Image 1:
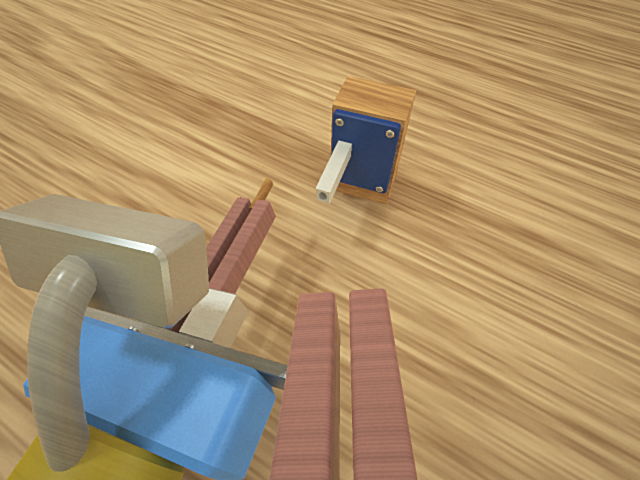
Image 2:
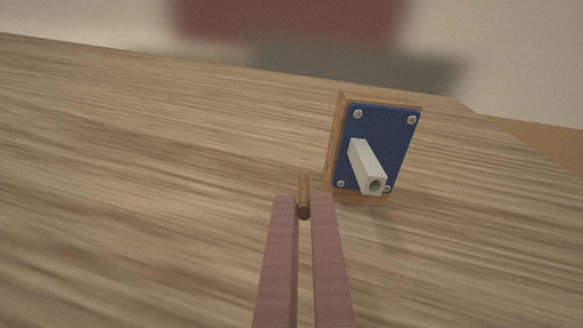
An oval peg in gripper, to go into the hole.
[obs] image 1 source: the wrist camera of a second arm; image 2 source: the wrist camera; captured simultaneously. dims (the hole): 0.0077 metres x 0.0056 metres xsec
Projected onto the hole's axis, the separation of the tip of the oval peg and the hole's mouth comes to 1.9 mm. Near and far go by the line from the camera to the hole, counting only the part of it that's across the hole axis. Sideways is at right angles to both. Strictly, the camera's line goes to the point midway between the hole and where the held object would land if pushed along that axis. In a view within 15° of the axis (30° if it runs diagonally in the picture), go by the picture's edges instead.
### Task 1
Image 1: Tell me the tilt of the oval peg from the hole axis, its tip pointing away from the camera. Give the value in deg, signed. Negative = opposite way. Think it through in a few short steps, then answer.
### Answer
Tip at x=269, y=182
10 mm back along its center line: x=263, y=193
If it were straight, that would be at x=262, y=193
The difference has a component of 0.0 px away from the camera
At about 0.91 px/mm, that's 0.0 / 0.91 = 0.0 mm
Its tail end leans asin(0.0 / 10) = 0° that way
=> 0
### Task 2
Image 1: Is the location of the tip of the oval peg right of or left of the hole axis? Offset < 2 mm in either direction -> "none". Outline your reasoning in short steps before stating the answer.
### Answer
Tip at x=269, y=182, hole at x=322, y=196
Gap along the axis ≈ 1.9 mm
Pushed straight in, it lands at x=270, y=180
Its miss has a component of 53.7 px left
Scale that way ≈ 1.58 px/mm
Offset = 53.7 / 1.58 = 34.0 mm
=> left
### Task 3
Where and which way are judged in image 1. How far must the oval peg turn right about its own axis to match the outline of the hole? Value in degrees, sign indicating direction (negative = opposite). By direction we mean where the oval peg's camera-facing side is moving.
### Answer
12
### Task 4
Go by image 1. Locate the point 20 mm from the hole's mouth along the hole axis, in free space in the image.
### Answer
x=311, y=220
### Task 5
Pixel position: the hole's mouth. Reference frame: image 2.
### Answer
x=374, y=186
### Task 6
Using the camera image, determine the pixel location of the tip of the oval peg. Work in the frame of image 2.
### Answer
x=303, y=178
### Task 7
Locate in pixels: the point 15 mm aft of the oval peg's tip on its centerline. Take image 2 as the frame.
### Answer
x=303, y=197
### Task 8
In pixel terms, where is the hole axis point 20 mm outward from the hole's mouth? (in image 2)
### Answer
x=387, y=213
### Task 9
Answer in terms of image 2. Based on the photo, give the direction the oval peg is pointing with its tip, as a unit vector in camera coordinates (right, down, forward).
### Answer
[0.03, -0.50, 0.87]
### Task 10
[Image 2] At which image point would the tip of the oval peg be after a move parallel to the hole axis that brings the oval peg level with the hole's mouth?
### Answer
x=303, y=175
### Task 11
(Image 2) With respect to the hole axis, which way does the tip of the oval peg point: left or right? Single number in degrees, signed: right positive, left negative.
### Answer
0
